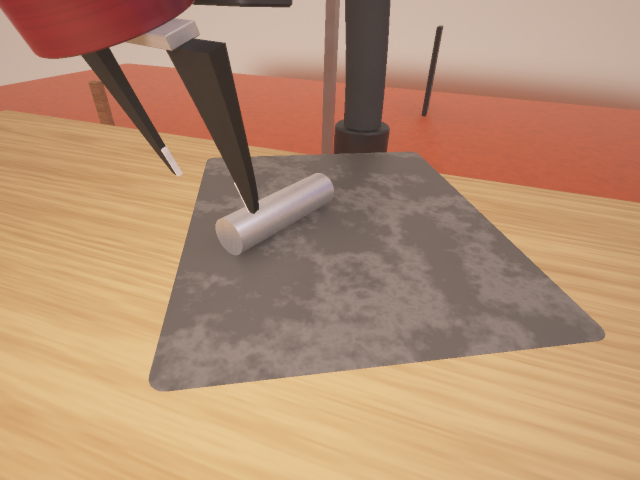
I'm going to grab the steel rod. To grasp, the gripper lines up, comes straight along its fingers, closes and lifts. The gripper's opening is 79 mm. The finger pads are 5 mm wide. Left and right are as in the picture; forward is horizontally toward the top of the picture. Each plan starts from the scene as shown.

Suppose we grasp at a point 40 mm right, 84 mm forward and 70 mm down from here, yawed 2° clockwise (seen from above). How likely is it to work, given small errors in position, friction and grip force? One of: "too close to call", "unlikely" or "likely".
likely

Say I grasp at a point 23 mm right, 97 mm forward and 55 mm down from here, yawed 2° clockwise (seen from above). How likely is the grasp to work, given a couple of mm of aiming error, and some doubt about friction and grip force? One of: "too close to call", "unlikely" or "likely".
too close to call

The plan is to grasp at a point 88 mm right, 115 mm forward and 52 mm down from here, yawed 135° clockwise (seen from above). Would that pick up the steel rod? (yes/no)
no

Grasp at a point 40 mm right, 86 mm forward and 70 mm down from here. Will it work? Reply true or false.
true

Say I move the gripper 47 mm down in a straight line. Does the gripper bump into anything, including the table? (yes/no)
no

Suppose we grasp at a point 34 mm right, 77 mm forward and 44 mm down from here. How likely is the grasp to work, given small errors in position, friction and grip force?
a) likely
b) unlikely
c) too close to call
b

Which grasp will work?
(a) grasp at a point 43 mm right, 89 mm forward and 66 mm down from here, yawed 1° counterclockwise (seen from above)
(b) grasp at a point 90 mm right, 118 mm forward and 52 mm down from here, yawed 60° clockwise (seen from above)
(a)

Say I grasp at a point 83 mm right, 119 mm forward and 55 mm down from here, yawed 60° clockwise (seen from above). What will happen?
It slips out as the fingers close.

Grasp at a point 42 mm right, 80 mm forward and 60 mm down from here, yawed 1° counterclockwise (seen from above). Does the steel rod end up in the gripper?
Yes

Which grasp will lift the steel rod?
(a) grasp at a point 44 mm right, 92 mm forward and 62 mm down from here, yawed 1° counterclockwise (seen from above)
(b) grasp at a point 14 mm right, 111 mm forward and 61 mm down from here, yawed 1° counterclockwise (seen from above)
(a)
